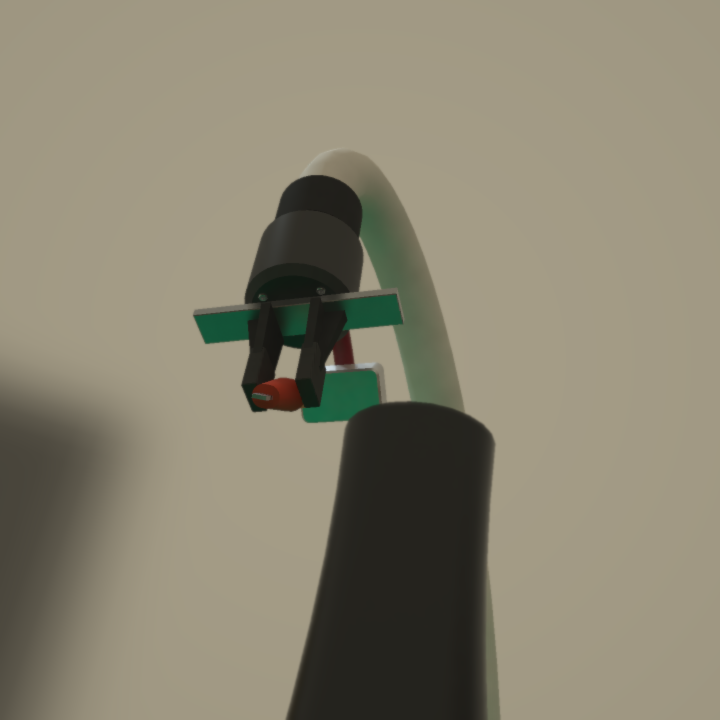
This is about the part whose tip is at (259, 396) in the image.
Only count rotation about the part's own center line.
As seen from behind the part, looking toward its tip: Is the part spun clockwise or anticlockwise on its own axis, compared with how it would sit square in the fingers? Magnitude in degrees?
Anticlockwise, 14.9°
